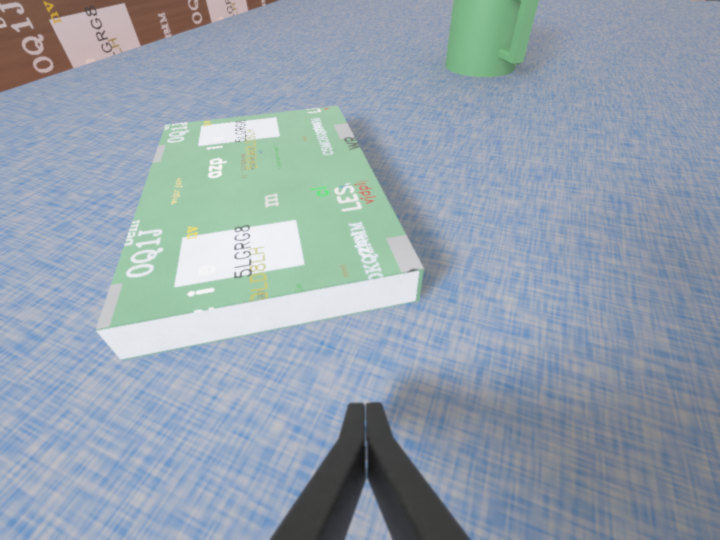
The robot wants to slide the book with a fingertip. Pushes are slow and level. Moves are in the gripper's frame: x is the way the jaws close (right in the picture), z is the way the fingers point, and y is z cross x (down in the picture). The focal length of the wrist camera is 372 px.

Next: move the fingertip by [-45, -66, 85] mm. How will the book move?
It slides along with almost no turn.

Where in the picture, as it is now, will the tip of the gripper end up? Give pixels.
[275, 223]

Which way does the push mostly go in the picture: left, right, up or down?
up

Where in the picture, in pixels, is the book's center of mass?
[263, 193]

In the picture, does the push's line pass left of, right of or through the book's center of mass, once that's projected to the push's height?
Through it

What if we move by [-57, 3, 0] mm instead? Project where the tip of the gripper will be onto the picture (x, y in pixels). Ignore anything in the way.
[188, 435]

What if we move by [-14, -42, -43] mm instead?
[292, 334]

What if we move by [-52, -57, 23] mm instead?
[220, 245]
